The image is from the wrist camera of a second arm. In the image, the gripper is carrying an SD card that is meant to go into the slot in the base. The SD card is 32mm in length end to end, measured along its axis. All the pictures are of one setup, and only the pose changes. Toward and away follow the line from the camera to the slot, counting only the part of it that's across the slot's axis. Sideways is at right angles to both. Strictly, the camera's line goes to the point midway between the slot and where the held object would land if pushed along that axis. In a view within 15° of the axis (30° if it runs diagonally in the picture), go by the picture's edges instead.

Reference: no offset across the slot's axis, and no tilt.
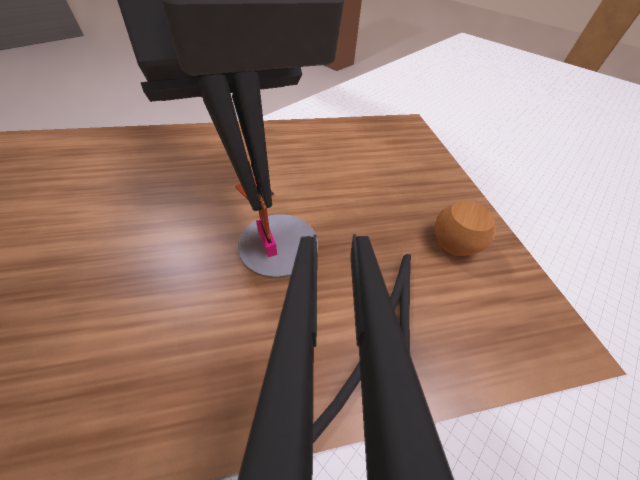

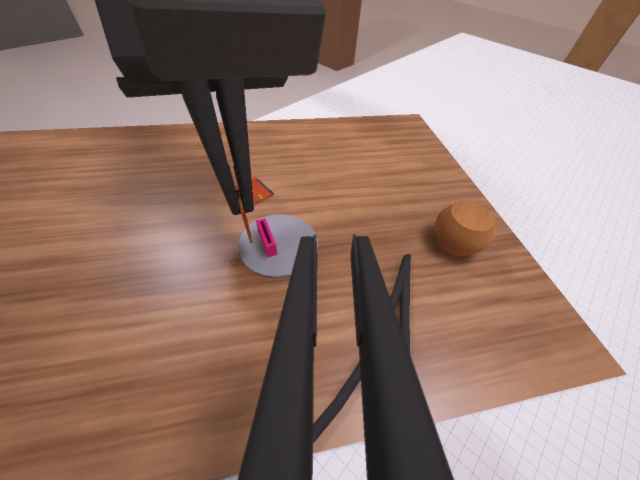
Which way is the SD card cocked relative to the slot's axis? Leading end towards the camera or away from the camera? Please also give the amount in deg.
towards, 1.6°

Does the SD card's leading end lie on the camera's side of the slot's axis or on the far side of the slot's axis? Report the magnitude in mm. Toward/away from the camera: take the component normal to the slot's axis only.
camera's side, 2 mm

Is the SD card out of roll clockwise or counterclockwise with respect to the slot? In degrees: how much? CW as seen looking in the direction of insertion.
clockwise, 4.1°
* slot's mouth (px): [265, 231]

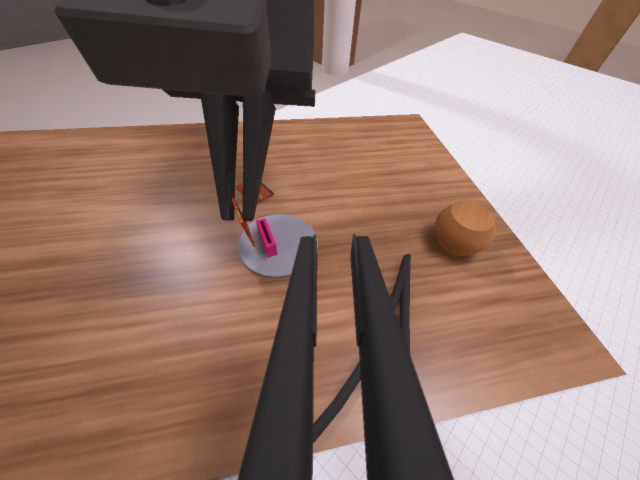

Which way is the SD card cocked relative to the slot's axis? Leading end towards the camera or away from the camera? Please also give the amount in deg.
away, 5.5°

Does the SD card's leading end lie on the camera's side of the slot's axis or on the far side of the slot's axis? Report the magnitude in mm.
camera's side, 2 mm

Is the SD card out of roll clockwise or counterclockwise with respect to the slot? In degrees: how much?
counterclockwise, 1.6°
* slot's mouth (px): [265, 231]

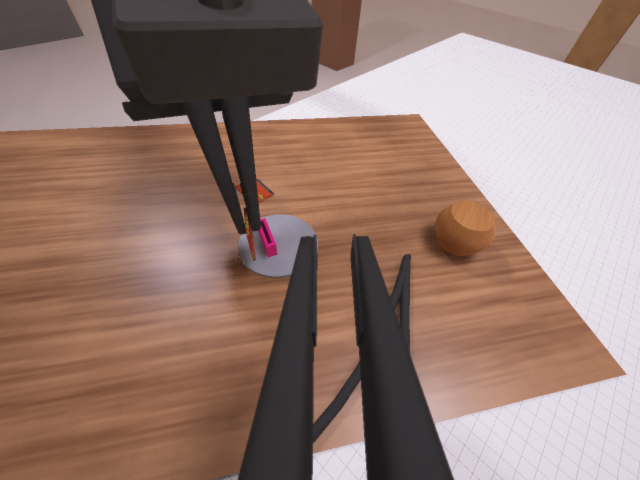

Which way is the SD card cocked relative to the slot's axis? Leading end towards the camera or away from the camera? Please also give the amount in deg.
away, 3.7°

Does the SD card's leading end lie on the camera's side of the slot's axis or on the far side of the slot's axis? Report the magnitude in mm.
camera's side, 15 mm

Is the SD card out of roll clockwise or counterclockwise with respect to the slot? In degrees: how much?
clockwise, 9.6°
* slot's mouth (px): [265, 231]

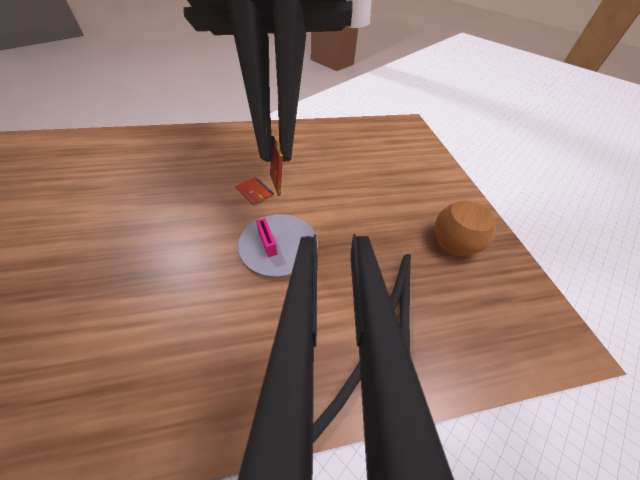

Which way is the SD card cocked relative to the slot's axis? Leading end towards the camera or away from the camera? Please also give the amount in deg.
towards, 1.5°

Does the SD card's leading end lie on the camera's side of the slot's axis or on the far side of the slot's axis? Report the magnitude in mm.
far side, 11 mm

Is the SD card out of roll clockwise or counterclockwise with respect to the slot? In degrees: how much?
clockwise, 3.8°
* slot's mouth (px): [265, 231]

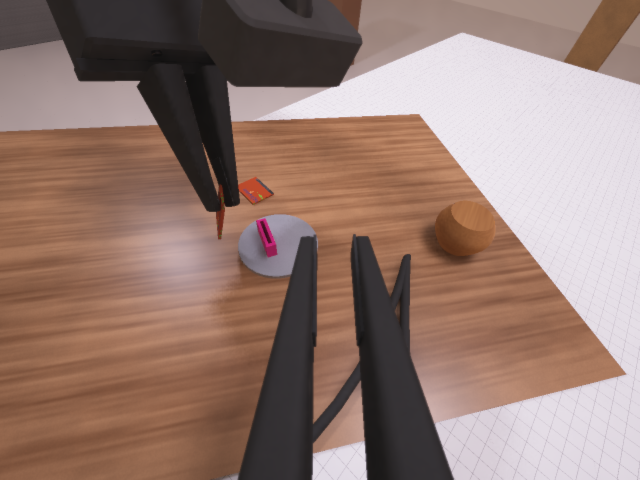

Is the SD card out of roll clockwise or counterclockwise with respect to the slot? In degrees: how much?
clockwise, 6.8°
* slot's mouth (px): [265, 231]

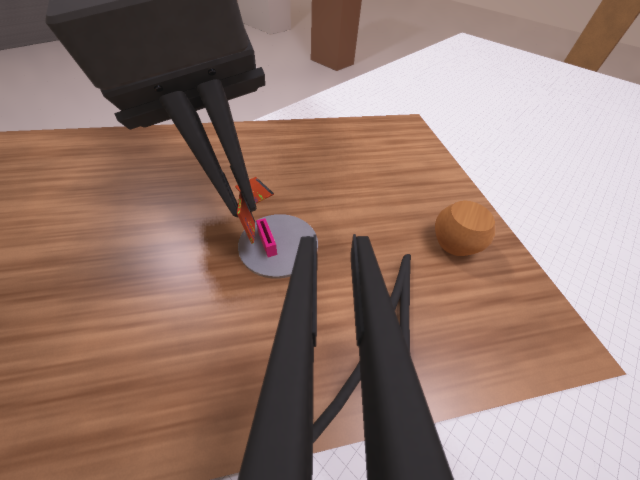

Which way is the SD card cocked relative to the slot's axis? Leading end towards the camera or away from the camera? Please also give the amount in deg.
towards, 4.1°

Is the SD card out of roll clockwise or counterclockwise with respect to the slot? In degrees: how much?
clockwise, 16.2°
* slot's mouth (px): [265, 231]

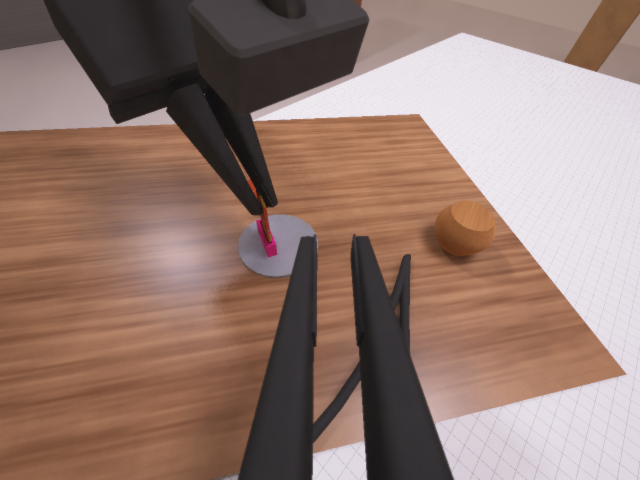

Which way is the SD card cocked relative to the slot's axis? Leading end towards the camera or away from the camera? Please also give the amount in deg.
towards, 9.5°

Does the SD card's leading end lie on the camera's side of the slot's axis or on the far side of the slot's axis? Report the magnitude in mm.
camera's side, 3 mm

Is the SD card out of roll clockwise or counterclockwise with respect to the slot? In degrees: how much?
clockwise, 1.4°
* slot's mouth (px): [265, 231]
